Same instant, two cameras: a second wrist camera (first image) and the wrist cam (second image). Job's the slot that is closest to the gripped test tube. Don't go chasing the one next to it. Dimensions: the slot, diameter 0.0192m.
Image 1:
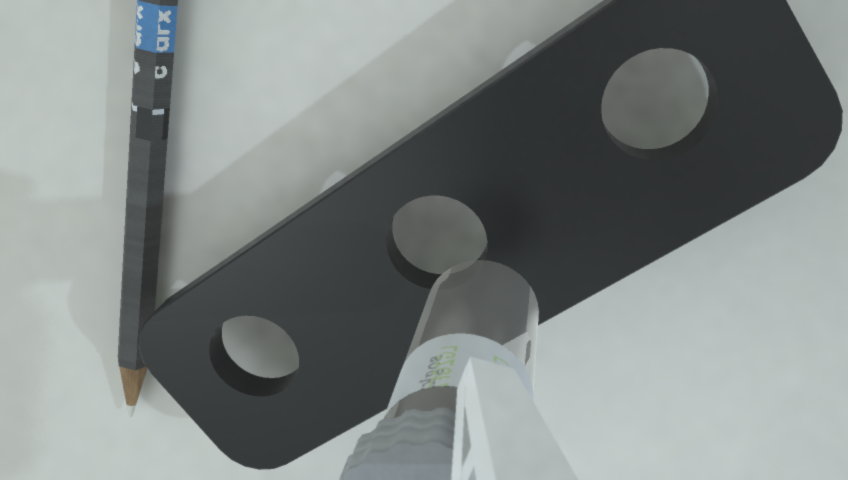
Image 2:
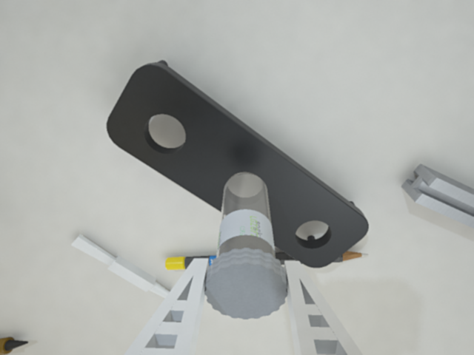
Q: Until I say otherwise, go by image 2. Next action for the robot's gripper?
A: Swing the gripped test tube's tail end 2° closer to the camera, pivoting on its tip. Move the gripped test tube 10 mm farther from the camera. Then slide it straight in.

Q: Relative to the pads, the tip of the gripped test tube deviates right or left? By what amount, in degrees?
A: 1° left
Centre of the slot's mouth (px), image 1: (436, 243)
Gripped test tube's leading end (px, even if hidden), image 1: (482, 308)
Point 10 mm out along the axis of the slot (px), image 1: (430, 265)
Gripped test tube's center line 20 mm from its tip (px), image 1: (469, 372)
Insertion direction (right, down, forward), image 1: [0.12, -0.37, 0.92]
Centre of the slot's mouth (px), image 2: (245, 189)
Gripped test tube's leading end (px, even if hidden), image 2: (245, 190)
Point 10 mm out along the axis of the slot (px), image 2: (244, 199)
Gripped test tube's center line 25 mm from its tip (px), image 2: (245, 229)
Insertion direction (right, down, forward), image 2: [0.04, -0.47, 0.88]
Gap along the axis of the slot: 19 mm
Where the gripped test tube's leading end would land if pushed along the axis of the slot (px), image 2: (245, 170)
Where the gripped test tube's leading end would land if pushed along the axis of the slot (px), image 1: (488, 262)

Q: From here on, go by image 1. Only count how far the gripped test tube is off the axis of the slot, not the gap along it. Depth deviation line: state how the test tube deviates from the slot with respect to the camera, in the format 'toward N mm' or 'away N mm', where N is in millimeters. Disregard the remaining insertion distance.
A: away 2 mm

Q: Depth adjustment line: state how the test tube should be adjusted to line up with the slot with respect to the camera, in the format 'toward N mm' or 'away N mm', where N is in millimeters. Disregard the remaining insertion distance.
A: toward 2 mm

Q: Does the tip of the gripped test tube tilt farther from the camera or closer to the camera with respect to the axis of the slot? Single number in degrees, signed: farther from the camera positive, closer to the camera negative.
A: -1
